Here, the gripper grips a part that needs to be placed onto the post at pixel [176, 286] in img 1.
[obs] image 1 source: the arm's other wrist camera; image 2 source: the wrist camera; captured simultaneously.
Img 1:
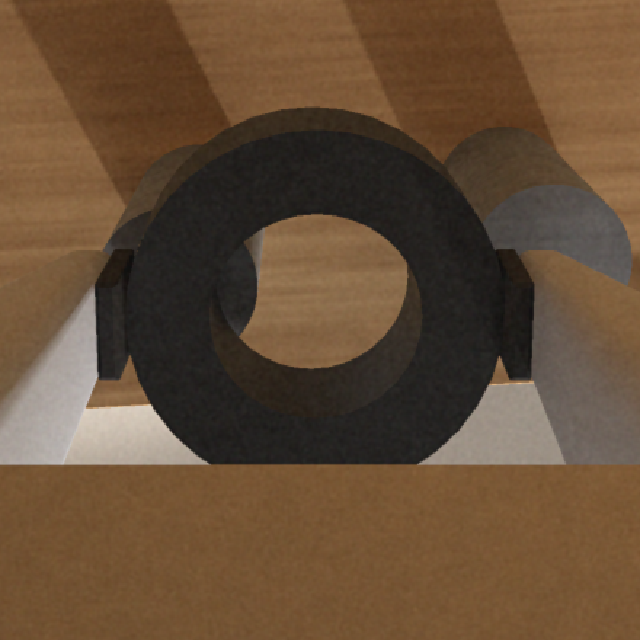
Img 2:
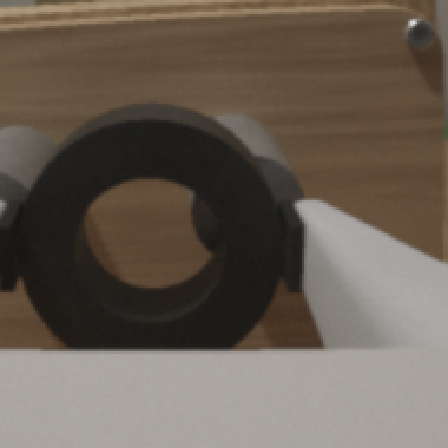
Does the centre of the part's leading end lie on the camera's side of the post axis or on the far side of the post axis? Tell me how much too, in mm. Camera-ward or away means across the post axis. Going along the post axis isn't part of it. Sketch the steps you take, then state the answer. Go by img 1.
Img 1: leading end at [311, 277], post at [176, 286]
Img 2: leading end at [152, 223], post at [248, 211]
Let g be the gap along the axis, d the offset away from img 1's camera, and s the offset to the right in img 1
s ≈ 15.4 mm
In img 1 it looks -5.6 mm out along the axis: 0.29 g + 0.95 d - 0.16 s = -5.6
In img 2 it looks -3.1 mm out along the axis: 0.27 g - 0.85 d - 0.45 s = -3.1
Solving: g = 1.9 mm, d = -3.9 mm
Final answer: camera's side, 3.9 mm

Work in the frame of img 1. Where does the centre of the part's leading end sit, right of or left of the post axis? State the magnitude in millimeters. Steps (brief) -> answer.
Leading end at [311, 277], post at [176, 286]
Gap along the axis ≈ 1.8 mm
Pushed straight on, it lands at [311, 273]
Its miss has a component of 131.8 px right
Scale that way ≈ 8.57 px/mm
Offset = 131.8 / 8.57 = 15.4 mm
Final answer: right, 15.4 mm

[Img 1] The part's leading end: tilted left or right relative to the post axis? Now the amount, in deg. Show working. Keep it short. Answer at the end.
Leading end at [311, 277]
10 mm back along its center line: [314, 301]
If it were straight, that would be at [312, 301]
The difference has a component of 2.1 px right
At about 9.21 px/mm, that's 2.1 / 9.21 = 0.2 mm
Its tail end leans asin(0.2 / 10) = 1° that way, so its leading end points left
Final answer: left, 1°
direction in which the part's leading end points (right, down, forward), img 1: [-0.03, -0.24, 0.97]
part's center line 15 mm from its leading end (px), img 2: [149, 250]
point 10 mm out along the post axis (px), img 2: [254, 227]
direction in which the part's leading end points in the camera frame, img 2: [0.03, -0.23, 0.97]
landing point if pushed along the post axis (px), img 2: [153, 220]
